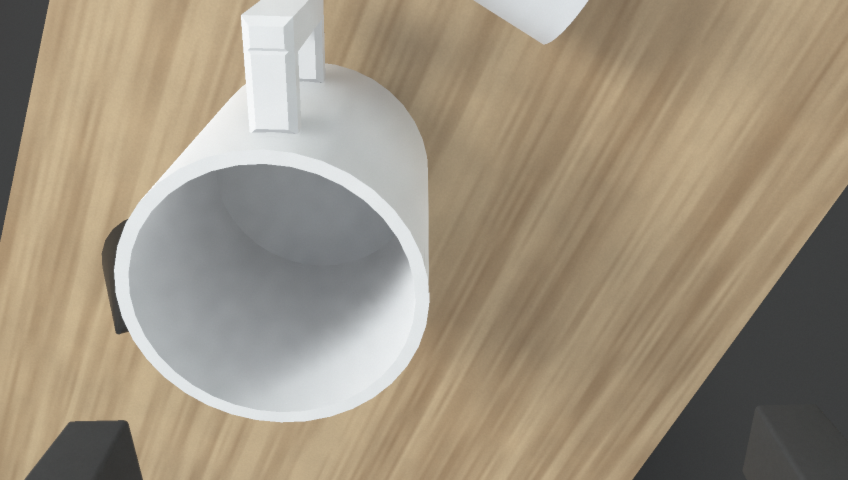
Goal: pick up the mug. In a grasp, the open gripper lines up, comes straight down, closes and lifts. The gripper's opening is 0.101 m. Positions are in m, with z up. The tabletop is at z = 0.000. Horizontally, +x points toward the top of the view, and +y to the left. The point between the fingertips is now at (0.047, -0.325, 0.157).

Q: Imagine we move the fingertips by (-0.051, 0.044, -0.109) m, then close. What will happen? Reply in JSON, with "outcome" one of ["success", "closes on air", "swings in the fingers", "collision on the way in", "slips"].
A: {"outcome": "slips"}

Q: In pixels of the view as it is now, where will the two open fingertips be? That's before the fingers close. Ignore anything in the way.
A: (145, 341) and (454, 334)

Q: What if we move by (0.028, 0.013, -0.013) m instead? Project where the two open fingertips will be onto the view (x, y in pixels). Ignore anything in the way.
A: (54, 265) and (667, 249)

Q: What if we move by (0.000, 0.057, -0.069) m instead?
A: (2, 261) and (408, 251)

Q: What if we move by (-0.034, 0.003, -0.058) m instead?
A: (225, 400) and (620, 390)

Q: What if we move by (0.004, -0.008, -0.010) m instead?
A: (197, 395) and (777, 381)

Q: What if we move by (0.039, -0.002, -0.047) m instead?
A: (194, 137) and (702, 123)
